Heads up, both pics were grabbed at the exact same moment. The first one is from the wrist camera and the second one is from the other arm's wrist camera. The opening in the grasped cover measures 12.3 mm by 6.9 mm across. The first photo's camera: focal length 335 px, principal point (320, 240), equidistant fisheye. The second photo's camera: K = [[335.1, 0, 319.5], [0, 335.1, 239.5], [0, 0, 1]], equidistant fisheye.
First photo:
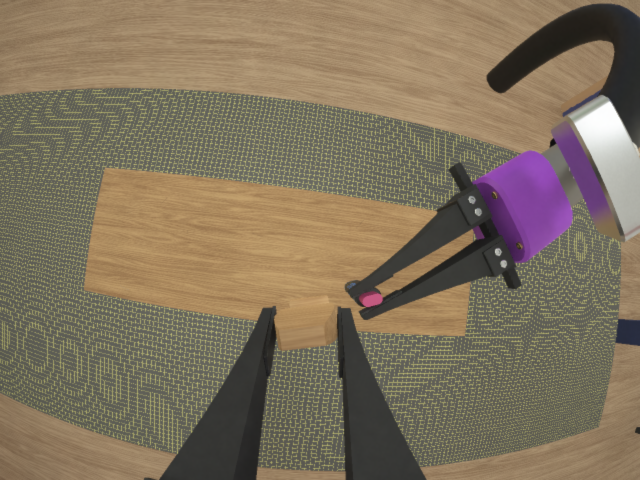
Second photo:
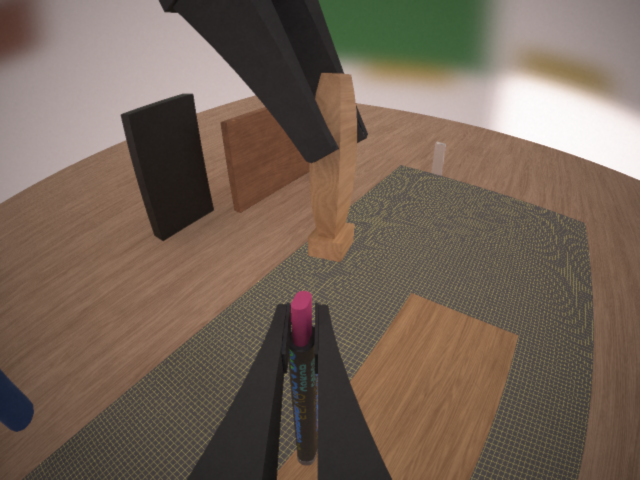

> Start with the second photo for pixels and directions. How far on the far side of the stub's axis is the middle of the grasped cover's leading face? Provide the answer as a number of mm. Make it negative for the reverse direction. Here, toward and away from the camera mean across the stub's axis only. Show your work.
Leading end at (331, 248), stub at (301, 299)
Gap along the axis ≈ 3.7 mm
Pushed straight on, it lands at (331, 255)
Its miss has a component of 44.1 px to the far side
Scale that way ≈ 1.38 px/mm
Offset = 44.1 / 1.38 = 32.0 mm
So: 32.0
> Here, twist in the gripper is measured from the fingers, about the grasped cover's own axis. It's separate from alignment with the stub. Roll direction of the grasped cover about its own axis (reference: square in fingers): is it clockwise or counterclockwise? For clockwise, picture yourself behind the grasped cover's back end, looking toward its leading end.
counterclockwise
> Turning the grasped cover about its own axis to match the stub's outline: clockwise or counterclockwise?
counterclockwise
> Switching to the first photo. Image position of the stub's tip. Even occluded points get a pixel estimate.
(372, 300)
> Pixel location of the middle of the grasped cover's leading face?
(311, 310)
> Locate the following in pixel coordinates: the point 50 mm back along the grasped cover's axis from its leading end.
(306, 326)
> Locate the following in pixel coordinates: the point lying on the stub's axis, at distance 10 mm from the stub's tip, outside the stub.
(375, 302)
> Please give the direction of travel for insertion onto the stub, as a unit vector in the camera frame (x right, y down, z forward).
[0.01, 0.08, 1.00]
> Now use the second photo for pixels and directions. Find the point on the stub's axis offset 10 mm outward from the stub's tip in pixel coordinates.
(300, 277)
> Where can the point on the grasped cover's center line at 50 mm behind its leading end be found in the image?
(335, 132)
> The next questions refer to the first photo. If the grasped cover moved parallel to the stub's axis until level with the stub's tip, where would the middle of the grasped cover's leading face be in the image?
(311, 309)
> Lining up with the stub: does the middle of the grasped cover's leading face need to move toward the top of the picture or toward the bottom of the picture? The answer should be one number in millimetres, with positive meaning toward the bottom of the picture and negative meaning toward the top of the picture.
-4.9
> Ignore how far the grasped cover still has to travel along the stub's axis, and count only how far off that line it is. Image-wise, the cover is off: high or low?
Low
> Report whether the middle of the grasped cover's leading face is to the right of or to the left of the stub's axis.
left
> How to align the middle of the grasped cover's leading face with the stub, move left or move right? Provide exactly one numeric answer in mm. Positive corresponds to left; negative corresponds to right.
-33.8
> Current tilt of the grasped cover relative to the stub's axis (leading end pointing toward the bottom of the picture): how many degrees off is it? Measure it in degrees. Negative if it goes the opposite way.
1
